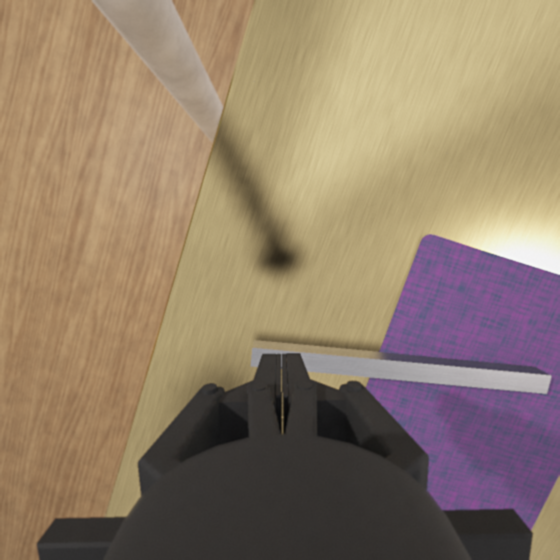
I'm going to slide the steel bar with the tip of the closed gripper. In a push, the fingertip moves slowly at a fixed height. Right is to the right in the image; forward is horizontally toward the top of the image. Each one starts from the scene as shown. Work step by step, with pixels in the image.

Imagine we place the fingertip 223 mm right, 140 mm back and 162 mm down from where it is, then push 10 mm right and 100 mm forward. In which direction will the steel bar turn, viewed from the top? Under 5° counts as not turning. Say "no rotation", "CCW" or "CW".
Center of mass: (397, 366)
Path: (510, 433) to (534, 333)
Looking along the push, its line passes 120 mm right of the center of mass.
Pushing on the right turns it counterclockwise.
Answer: CCW

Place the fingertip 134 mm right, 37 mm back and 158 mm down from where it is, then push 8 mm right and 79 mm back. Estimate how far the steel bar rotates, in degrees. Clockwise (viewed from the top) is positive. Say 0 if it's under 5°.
Center of mass: (397, 366)
Path: (428, 333) to (430, 413)
Looking along the push, its line passes 28 mm left of the center of mass.
Pushing on the left turns it clockwise.
Answer: 24

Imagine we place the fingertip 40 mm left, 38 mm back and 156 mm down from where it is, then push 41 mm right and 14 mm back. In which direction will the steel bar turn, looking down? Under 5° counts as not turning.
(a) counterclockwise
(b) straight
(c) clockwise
Center of mass: (397, 366)
Path: (235, 335) to (280, 350)
Looking along the push, its line passes 19 mm right of the center of mass.
The fingertip meets that side 50° from head-on, so it slides along it, and the force ends up near the center of mass.
Answer: b

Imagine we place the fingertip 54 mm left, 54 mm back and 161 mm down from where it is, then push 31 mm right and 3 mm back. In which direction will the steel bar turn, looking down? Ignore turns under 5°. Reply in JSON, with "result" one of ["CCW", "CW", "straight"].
Center of mass: (397, 366)
Path: (221, 350) to (255, 353)
The line of the push goes through the center of mass.
That leaves almost no lever to turn it.
Answer: {"result": "straight"}

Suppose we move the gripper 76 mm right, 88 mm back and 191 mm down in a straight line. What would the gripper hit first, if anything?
Path of the gripper's tip: (281, 376) to (353, 370)
Height above the table: 171 mm to -20 mm
After 178 mm, a finger hits the steel bar at (346, 374).
Answer: The steel bar
